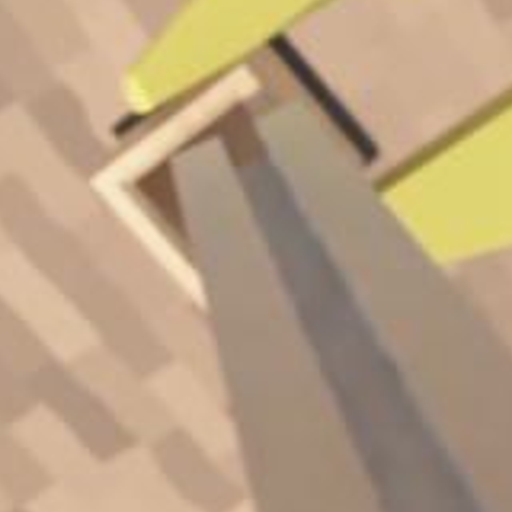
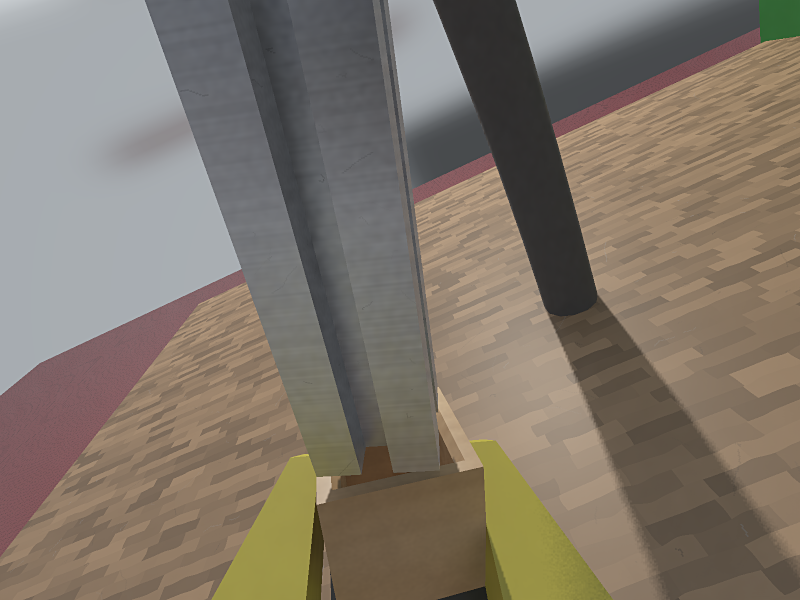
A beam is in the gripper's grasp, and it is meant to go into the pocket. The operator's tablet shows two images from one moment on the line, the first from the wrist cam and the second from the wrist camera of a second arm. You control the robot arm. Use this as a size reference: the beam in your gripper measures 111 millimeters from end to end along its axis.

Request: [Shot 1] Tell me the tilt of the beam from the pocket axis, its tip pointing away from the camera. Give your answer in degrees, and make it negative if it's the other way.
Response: 6

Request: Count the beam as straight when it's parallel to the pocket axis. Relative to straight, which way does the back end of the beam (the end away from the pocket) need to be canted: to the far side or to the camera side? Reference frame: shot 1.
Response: Far side

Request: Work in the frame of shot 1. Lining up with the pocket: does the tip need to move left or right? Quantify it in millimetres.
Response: Left, 3.4 mm

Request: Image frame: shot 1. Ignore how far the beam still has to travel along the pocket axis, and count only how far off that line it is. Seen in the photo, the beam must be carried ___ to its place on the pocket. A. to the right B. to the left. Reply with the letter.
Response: B

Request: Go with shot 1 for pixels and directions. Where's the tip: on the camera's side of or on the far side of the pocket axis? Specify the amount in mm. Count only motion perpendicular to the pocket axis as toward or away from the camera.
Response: Camera's side, 3.2 mm

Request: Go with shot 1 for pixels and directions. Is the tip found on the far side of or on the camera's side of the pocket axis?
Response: Camera's side

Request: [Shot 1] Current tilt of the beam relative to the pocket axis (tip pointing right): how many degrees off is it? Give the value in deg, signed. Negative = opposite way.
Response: -9

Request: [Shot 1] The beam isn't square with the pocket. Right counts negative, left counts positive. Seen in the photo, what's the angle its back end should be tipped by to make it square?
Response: 9°

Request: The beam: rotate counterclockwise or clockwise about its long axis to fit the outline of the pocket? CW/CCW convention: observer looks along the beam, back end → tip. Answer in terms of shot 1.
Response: Counterclockwise

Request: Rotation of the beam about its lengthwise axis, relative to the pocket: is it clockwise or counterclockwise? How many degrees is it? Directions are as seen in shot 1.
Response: Clockwise, 15°
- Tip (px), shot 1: (262, 187)
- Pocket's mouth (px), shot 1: (228, 193)
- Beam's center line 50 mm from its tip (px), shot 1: (336, 333)
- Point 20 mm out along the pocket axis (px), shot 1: (207, 250)
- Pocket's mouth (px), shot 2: (388, 434)
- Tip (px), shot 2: (383, 426)
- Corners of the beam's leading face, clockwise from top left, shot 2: (339, 392), (437, 385), (439, 470), (316, 477)
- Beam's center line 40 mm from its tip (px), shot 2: (310, 103)
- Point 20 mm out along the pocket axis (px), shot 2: (372, 308)
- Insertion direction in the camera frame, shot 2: [0.09, 0.94, 0.32]
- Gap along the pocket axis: 4.7 mm
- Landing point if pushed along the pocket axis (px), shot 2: (386, 455)
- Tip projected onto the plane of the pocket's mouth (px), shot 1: (266, 176)

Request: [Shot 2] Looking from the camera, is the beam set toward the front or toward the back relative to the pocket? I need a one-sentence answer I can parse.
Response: It is set toward the front.

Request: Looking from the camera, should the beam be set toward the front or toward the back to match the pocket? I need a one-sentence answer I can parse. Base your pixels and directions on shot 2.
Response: It should be set toward the back.
